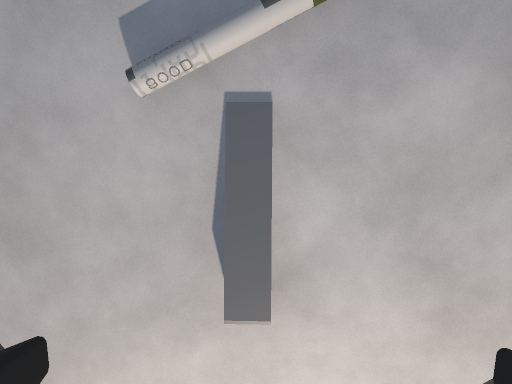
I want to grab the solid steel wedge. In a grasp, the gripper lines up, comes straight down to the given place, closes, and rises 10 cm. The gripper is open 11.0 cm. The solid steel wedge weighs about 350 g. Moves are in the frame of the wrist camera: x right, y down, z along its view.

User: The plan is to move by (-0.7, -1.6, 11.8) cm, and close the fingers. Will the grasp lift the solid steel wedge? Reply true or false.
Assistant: true

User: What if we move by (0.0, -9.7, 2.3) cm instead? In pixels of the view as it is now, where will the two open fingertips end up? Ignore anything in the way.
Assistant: (89, 11) and (445, 9)

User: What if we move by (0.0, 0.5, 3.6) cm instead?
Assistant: (106, 322) and (425, 329)

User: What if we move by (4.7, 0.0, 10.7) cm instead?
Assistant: (247, 266) and (452, 270)
